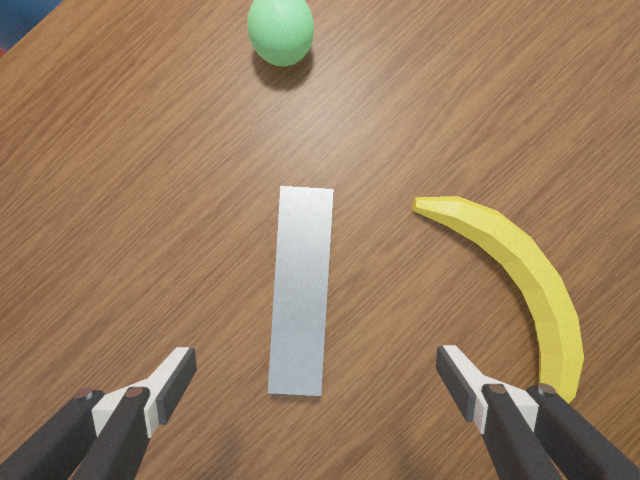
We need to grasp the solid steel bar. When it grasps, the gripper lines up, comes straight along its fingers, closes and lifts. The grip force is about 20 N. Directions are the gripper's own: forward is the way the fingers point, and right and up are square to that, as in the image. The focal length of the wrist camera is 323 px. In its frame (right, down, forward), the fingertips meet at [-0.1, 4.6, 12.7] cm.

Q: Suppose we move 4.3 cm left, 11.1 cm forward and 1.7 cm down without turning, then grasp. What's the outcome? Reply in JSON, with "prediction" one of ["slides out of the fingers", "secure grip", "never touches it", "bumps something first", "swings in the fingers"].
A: {"prediction": "bumps something first"}

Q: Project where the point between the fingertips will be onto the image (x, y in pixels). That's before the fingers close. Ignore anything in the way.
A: [258, 289]

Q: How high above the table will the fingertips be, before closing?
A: 0.8 cm

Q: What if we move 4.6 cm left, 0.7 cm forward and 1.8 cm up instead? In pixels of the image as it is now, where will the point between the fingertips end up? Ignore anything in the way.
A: [201, 309]

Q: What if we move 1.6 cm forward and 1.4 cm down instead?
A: [317, 364]

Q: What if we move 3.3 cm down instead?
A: [316, 427]

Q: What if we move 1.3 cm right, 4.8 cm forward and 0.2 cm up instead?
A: [340, 301]
